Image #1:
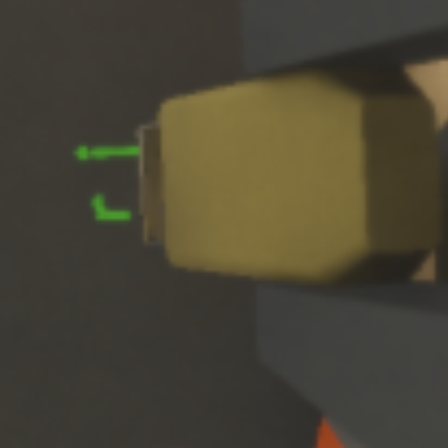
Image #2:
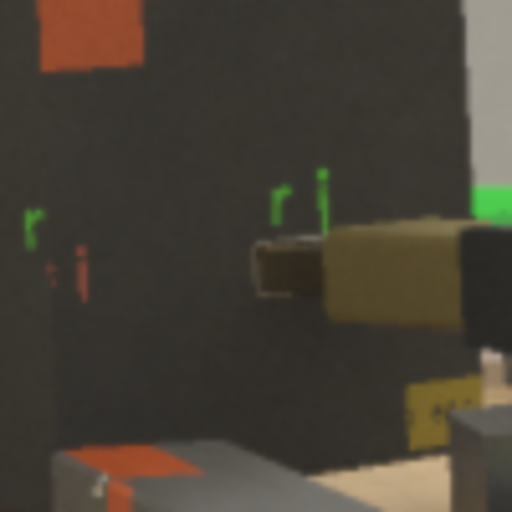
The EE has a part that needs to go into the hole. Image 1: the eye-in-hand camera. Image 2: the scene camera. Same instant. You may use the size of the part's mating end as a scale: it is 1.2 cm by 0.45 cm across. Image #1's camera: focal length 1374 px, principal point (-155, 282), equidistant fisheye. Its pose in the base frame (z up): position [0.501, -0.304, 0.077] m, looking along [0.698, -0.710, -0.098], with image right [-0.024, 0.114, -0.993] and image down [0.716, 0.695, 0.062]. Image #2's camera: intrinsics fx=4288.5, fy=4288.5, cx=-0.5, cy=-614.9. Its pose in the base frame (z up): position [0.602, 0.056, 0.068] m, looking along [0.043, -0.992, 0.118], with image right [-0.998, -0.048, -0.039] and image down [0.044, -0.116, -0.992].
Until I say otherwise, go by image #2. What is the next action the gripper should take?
It's lined up and straight, so push it straight in.
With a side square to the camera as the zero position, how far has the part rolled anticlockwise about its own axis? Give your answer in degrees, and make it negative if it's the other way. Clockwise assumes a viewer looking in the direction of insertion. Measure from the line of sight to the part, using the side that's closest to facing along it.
7
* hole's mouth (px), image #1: (165, 184)
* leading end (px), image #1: (166, 183)
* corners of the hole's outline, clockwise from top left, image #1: (141, 128), (183, 127), (189, 239), (147, 242)
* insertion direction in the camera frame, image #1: [-0.10, -0.05, 0.99]
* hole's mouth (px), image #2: (300, 264)
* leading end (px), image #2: (302, 264)
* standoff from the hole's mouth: 0.2 mm
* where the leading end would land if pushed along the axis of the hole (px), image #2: (301, 264)
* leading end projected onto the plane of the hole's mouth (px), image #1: (165, 183)
